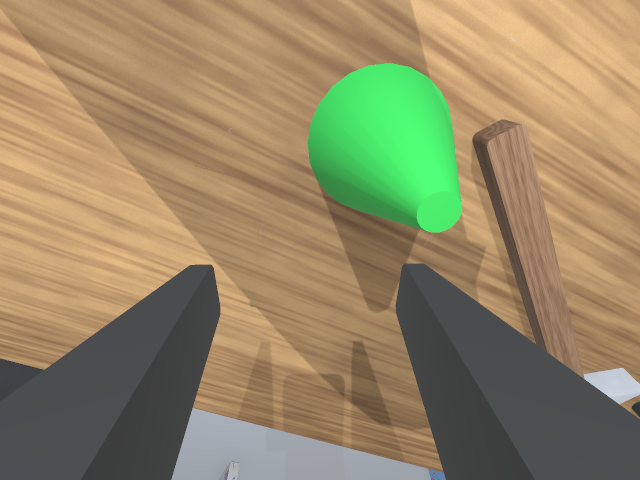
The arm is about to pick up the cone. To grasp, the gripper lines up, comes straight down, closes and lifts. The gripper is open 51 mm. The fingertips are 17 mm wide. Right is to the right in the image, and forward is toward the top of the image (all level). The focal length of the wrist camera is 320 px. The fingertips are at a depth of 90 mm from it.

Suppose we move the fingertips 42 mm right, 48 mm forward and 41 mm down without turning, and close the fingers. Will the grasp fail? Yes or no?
Yes
